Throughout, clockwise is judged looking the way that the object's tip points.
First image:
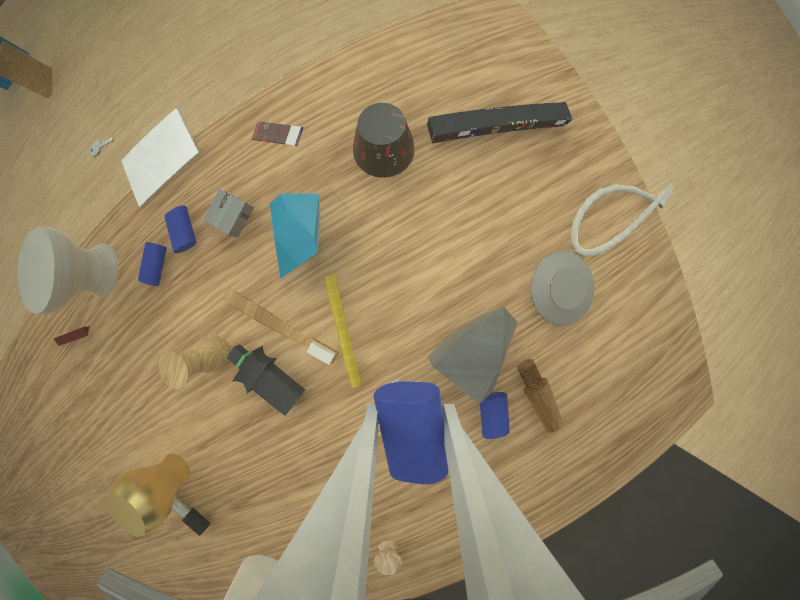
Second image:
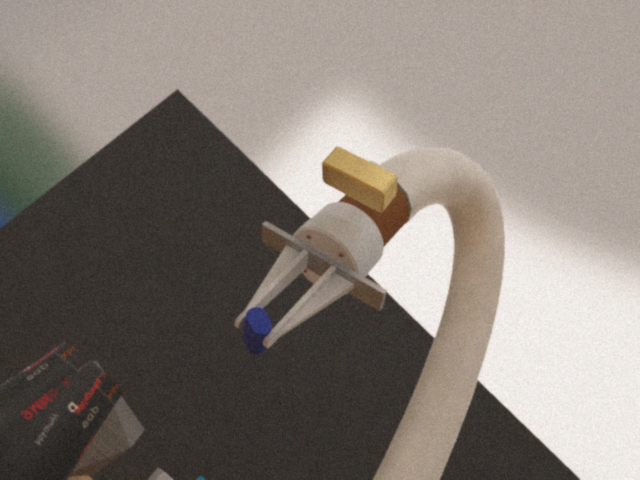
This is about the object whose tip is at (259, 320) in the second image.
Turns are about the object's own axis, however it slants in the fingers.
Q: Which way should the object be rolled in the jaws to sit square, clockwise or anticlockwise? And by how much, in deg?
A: 23 deg clockwise
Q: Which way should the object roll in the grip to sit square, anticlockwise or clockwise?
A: Clockwise
